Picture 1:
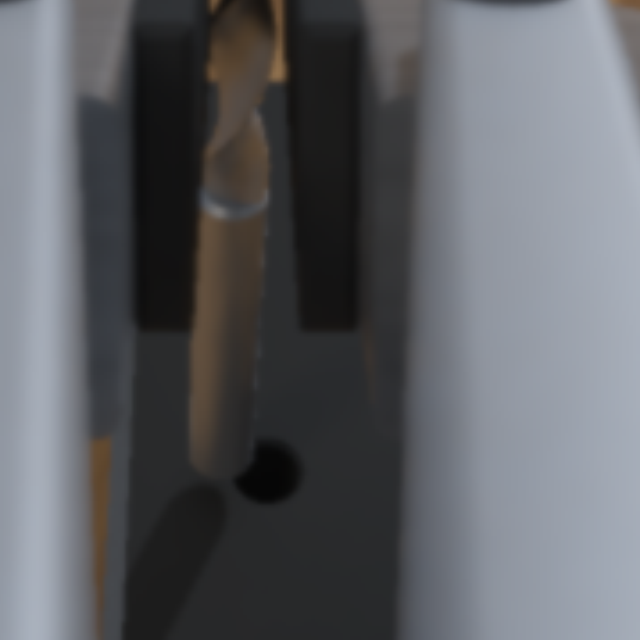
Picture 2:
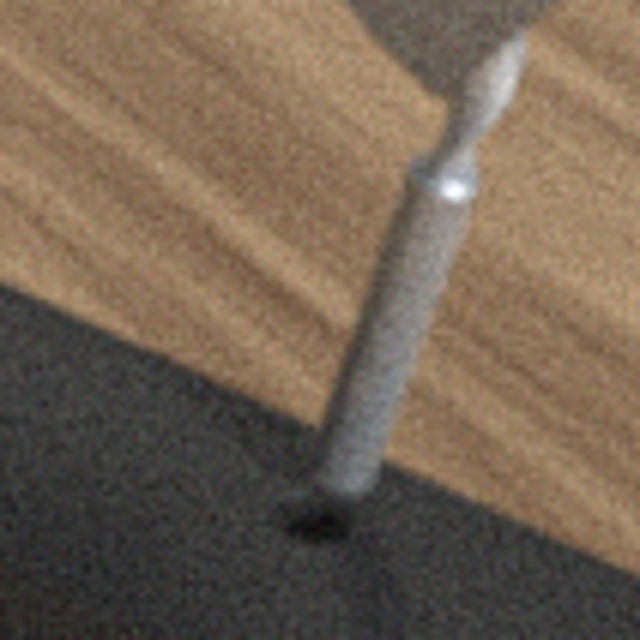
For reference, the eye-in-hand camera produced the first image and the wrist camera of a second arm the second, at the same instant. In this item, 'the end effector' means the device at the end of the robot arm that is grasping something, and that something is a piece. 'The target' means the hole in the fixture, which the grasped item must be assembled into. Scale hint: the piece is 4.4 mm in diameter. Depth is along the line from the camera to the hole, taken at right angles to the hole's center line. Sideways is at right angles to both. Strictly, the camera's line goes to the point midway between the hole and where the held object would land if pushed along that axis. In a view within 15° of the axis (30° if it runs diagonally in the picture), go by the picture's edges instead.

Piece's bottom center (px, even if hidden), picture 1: (220, 456)
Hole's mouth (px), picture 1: (265, 471)
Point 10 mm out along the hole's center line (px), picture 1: (266, 385)
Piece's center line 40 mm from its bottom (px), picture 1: (240, 16)
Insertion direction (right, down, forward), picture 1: [0.00, 0.77, 0.64]
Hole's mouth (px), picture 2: (310, 517)
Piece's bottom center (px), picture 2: (337, 475)
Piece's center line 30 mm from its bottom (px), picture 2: (464, 117)
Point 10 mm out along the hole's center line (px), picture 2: (342, 396)
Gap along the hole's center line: 1.7 mm
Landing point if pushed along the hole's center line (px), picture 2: (332, 495)
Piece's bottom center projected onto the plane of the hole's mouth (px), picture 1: (220, 470)

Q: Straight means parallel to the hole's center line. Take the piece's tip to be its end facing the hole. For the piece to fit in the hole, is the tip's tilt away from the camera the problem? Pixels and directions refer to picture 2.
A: Yes

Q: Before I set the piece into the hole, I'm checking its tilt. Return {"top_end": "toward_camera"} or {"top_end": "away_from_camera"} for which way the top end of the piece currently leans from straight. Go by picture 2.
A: {"top_end": "toward_camera"}

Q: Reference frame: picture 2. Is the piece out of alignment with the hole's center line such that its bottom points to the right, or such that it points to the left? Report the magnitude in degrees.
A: Left, 4 degrees

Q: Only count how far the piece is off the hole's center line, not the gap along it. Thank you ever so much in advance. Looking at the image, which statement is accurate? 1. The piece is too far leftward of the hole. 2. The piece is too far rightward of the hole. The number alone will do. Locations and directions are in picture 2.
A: 2

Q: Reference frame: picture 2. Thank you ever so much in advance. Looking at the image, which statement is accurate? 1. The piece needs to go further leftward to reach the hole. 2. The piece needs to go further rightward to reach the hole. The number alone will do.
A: 1

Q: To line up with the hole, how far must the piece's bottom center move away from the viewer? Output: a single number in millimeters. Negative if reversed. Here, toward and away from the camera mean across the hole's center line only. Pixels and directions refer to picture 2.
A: -3.0

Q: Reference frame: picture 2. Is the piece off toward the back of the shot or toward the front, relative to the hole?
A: Toward the back
